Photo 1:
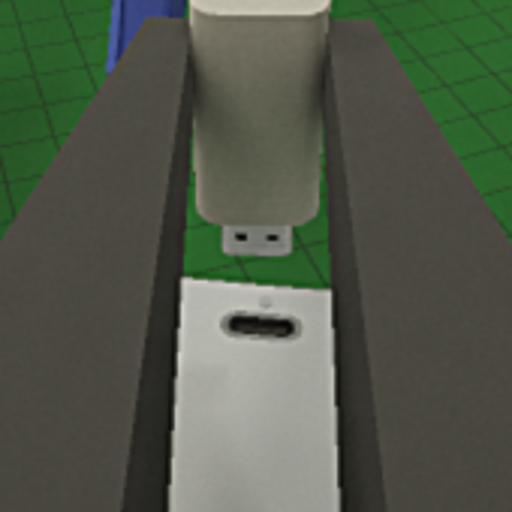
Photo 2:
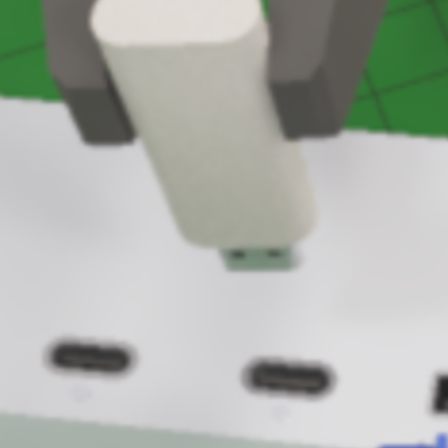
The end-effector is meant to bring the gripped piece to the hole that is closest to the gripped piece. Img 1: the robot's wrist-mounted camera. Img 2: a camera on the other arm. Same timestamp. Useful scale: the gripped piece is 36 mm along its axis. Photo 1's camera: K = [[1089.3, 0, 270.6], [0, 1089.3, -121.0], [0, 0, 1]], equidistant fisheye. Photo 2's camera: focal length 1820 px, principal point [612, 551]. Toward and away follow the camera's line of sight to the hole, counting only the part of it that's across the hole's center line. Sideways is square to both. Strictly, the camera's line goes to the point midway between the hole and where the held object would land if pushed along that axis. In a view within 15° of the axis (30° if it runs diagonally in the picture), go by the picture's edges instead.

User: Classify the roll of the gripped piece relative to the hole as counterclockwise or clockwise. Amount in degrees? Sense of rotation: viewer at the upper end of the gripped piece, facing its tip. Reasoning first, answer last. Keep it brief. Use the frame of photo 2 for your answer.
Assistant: Across its tip, its midline runs from [223, 264] to [303, 261]
Matched to the hole, that would run from [224, 259] to [303, 266]
So it's rolled about 8° counterclockwise
So: 8 deg counterclockwise
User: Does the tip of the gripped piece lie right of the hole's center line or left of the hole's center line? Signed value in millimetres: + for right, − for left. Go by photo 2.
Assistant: 1.5
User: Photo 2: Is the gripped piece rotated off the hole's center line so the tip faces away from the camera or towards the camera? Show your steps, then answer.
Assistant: Tip at [263, 263]
30 mm back along its center line: [192, 61]
If it were straight, that would be at [199, 74]
The difference has a component of 14.7 px away from the camera
At about 9.24 px/mm, that's 14.7 / 9.24 = 1.6 mm
Its upper end leans asin(1.6 / 30) = 3° that way, so its tip points towards the camera
So: towards
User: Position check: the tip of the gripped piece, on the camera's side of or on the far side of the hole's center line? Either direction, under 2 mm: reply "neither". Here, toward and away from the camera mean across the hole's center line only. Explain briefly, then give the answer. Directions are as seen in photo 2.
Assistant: Photo 2: tip at [263, 263], hole at [289, 378]
Photo 1: tip at [256, 249], hole at [261, 326]
Let g be the gap along the axis, d the offset away from photo 2's camera, and s the offset to the right in photo 2
s ≈ 1.5 mm
In photo 2 it looks 11.8 mm out along the axis: 0.51 g + 0.86 d - 0.01 s = 11.8
In photo 1 it looks 9.4 mm out along the axis: 0.68 g - 0.7 d - 0.23 s = 9.4
Solving: g = 17.7 mm, d = 3.3 mm
So: far side
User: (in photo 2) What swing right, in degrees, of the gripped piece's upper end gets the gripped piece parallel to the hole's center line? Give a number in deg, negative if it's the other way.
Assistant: 0
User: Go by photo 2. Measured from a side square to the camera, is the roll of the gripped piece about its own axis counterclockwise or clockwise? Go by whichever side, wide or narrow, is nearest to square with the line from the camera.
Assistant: clockwise
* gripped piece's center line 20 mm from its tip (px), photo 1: [258, 120]
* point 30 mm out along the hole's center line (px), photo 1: [257, 150]
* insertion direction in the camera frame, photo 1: [0.01, 0.92, 0.40]
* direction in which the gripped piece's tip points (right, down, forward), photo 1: [-0.02, 0.90, 0.44]
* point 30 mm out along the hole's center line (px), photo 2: [234, 224]
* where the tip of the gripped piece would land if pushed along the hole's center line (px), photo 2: [293, 349]
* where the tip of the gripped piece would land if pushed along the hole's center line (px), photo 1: [259, 346]
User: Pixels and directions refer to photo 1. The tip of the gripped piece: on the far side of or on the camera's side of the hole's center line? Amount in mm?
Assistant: 3.6 mm to the camera's side
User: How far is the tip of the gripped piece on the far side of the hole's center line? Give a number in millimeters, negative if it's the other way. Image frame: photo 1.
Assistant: -3.6
